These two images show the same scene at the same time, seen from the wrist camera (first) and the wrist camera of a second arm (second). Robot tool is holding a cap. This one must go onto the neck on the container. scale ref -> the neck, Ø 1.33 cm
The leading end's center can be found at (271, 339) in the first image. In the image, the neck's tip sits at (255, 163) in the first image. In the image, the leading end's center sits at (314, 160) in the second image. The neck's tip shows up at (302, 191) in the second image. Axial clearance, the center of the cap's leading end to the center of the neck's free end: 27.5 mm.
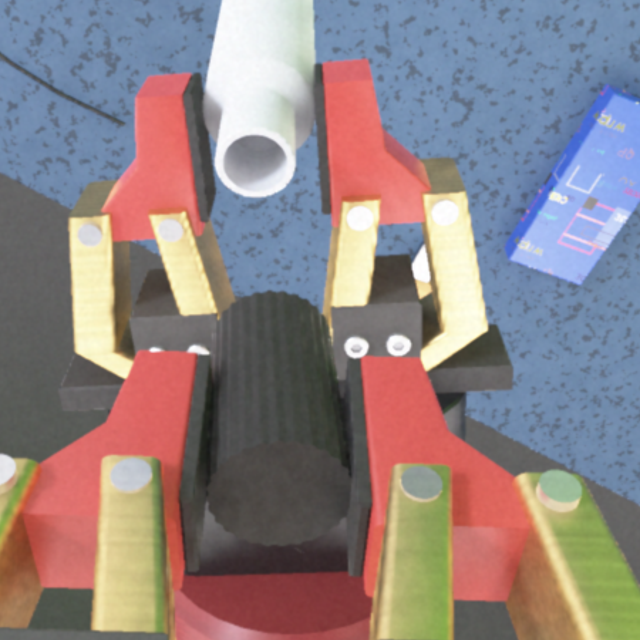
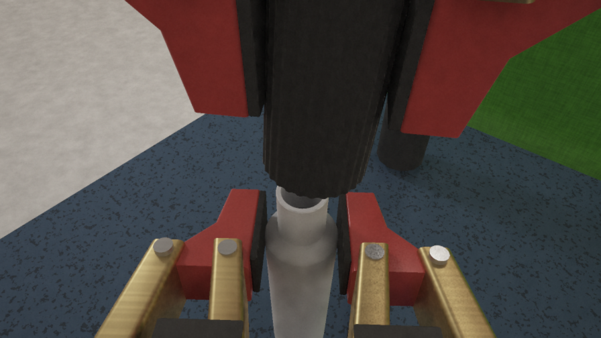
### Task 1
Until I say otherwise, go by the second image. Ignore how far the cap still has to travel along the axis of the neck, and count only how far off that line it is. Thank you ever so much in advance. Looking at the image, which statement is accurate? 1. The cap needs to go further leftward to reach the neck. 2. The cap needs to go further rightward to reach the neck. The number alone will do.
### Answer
1
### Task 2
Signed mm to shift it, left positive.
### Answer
2.2 mm
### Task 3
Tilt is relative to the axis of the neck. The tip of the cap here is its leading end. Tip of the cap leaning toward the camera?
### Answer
Yes
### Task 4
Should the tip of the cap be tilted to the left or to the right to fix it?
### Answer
The tip should be tilted to the right.
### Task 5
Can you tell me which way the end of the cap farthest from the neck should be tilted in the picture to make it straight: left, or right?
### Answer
Left
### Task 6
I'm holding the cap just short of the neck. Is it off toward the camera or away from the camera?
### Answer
It's off toward the camera.
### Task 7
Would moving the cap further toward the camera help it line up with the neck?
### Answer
No
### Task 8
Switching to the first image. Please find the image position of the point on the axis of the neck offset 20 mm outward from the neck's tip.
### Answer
(249, 231)
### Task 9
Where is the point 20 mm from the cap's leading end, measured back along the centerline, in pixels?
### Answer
(276, 430)
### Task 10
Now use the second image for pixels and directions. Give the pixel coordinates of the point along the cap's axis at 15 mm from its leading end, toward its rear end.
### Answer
(325, 86)
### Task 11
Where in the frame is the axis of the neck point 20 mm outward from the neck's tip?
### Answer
(304, 132)
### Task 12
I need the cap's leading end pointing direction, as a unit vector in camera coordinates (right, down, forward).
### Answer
[-0.08, 0.72, 0.69]
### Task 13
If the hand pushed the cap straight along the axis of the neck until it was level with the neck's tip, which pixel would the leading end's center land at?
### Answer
(309, 243)
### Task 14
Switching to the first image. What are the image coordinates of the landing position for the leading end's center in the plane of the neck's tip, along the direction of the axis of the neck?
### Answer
(275, 237)
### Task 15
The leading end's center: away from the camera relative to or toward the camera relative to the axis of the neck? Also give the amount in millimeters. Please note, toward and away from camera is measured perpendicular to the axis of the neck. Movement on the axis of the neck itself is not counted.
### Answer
14.5 mm away
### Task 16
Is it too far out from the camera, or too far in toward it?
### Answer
Too far out from the camera, 14.5 mm.
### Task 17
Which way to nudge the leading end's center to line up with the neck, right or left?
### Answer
Left
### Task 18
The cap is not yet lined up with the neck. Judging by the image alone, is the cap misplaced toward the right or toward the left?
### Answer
Toward the right
